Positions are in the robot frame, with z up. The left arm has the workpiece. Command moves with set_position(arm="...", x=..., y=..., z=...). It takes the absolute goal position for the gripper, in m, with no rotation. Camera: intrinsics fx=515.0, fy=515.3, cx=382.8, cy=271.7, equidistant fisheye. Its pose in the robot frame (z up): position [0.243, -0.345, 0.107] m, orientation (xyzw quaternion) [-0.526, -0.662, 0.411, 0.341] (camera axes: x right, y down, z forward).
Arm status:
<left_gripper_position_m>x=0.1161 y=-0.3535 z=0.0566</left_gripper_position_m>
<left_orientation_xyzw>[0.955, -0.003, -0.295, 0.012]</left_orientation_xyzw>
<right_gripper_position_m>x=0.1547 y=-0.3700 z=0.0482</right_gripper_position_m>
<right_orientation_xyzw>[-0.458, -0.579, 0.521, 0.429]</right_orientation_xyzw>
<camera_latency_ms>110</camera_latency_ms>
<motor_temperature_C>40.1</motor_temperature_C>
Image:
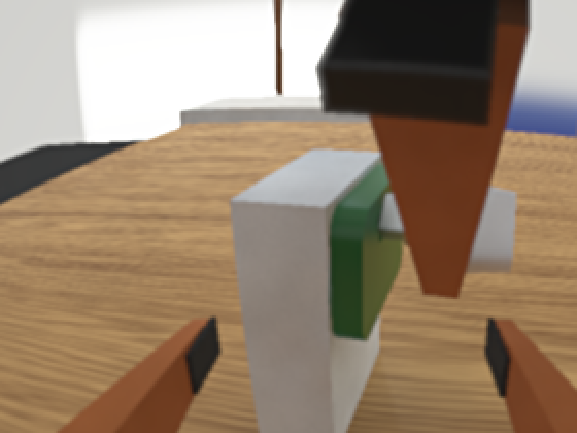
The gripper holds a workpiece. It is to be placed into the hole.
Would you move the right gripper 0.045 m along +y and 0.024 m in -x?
set_position(arm="right", x=0.1307, y=-0.3250, z=0.0482)
